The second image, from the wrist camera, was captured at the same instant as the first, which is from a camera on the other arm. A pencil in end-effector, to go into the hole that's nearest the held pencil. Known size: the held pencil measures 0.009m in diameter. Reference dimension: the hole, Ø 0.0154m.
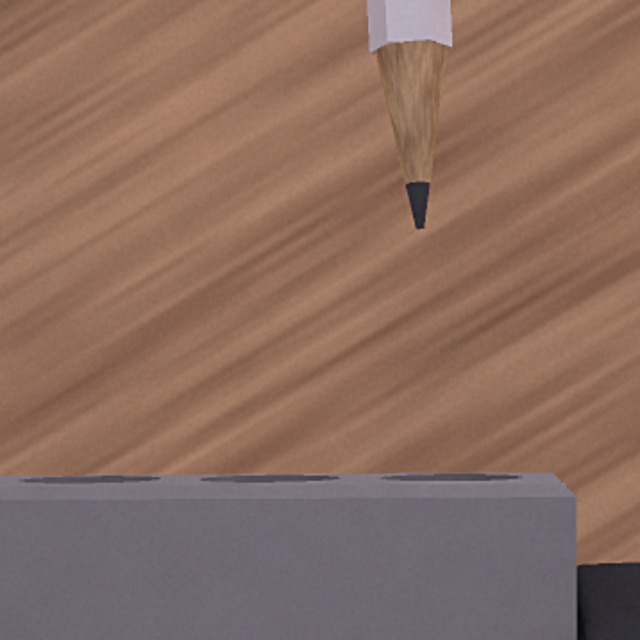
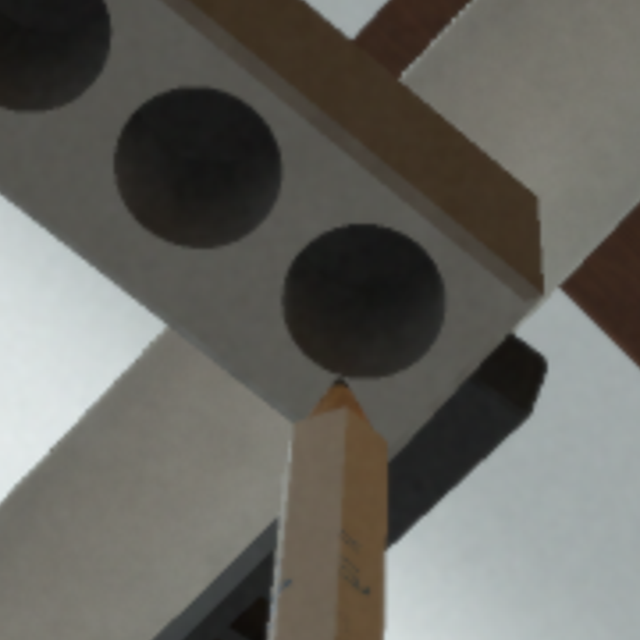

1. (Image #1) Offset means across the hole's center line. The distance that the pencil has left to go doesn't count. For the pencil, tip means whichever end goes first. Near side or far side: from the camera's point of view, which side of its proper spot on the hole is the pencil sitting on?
Far side

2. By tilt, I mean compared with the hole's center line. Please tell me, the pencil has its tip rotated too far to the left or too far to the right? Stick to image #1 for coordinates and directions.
Too far to the right.

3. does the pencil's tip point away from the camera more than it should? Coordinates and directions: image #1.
no

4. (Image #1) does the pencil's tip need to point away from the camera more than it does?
yes

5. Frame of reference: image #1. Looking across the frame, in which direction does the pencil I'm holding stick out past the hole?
To the left.

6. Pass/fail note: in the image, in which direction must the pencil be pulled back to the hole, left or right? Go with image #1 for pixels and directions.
Right
